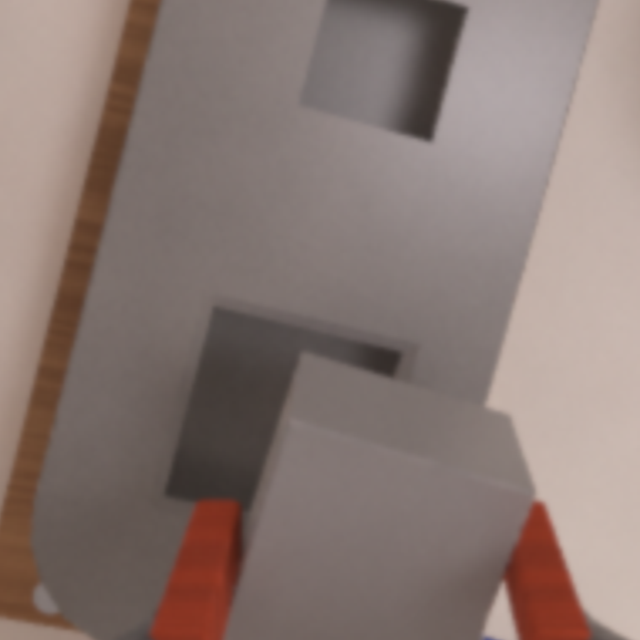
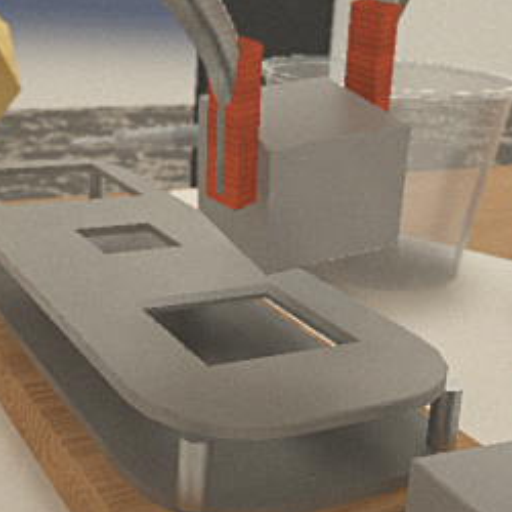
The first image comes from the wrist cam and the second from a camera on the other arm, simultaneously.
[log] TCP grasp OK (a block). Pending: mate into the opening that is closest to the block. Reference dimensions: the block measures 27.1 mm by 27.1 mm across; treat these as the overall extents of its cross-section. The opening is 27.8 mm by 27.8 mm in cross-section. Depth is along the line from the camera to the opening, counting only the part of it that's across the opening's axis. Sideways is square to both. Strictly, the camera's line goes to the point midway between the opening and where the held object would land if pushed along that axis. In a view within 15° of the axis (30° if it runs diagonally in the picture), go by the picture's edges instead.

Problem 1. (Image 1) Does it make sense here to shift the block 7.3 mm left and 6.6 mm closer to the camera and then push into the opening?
No. Swing the block's tail end 12° right and 2° closer to the camera, pivoting on its leading end. Then make that move, and push it straight in.
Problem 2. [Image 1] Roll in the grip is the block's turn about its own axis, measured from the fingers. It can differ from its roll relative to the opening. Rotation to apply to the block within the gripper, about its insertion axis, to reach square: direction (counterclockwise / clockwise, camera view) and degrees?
counterclockwise, 18°
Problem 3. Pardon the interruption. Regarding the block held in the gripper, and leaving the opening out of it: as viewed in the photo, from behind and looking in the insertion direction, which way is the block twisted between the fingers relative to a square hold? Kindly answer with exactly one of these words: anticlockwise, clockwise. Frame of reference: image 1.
clockwise
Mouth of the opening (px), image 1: (285,425)
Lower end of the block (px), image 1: (373,478)
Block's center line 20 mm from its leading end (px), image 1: (373,555)
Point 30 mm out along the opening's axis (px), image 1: (310,491)
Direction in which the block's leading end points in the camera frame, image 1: [0.00, -0.23, 0.97]
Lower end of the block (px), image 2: (294,226)
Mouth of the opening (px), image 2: (241,320)
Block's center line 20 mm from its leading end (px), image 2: (300,127)
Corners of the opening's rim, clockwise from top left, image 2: (142,303), (266,287), (346,338), (210,361)
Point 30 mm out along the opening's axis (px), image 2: (252,162)
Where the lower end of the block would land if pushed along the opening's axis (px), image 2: (286,314)
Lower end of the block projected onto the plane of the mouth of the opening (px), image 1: (351,442)
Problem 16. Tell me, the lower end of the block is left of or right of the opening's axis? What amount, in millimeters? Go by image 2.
Right, 8.4 mm
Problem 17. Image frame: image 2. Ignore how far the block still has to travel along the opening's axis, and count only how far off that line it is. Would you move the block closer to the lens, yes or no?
Yes
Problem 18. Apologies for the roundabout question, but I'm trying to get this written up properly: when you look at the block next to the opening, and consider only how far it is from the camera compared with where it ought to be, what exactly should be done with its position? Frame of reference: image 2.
Move it closer to the camera
